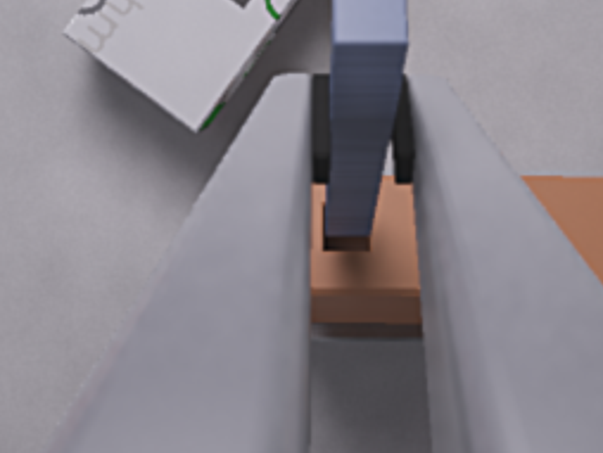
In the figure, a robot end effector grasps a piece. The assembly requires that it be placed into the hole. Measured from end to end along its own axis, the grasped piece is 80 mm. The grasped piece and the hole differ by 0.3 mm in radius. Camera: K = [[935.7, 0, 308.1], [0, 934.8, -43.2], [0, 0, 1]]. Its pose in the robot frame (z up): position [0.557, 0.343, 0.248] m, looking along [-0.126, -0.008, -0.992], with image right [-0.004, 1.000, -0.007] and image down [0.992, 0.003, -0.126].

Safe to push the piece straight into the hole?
Yes. It's lined up and straight, so guide it straight in.

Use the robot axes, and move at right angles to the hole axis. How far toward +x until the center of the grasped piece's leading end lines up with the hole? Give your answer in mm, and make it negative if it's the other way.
0.2

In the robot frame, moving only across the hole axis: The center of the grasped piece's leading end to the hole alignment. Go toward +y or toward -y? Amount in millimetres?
0.0 mm

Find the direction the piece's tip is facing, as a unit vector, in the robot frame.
[0.41, 0.00, -0.91]

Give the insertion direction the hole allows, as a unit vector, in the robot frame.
[0.40, 0.00, -0.91]

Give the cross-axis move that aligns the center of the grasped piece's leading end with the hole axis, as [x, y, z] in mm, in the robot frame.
[0.2, 0.0, 0.1]

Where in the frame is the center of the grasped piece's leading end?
(347, 214)

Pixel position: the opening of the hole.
(346, 227)

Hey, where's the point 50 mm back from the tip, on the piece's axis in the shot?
(359, 112)

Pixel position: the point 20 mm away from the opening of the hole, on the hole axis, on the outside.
(349, 196)

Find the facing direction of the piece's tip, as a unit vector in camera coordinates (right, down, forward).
[0.00, 0.52, 0.86]

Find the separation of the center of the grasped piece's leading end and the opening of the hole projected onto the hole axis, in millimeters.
8.3 mm

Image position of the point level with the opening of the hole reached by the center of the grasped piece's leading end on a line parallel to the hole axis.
(346, 226)

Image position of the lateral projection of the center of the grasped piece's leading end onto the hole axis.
(347, 215)
